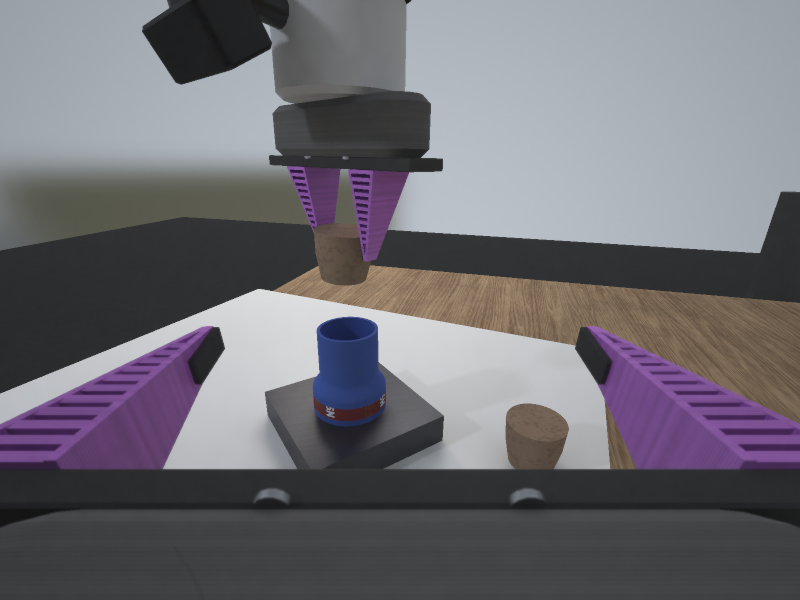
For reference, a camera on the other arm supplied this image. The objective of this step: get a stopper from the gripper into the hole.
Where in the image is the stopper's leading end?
(343, 277)

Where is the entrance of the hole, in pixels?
(347, 328)

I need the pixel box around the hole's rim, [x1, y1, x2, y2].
[319, 317, 374, 340]

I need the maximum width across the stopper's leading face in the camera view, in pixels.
45

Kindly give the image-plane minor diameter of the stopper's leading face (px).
15

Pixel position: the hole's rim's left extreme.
(319, 329)

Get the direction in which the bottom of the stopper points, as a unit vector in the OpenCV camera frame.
[-0.08, 0.92, 0.39]

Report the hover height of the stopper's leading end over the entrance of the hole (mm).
31.9

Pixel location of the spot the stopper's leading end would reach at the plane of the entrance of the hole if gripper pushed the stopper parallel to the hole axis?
(345, 324)

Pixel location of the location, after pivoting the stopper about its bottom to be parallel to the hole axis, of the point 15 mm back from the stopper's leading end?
(342, 253)

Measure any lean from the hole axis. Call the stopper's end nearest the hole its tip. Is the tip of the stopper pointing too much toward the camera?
No

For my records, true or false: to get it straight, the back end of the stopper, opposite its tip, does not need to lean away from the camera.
False

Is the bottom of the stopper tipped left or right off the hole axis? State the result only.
Left

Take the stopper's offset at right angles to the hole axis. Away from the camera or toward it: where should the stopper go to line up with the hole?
Toward it
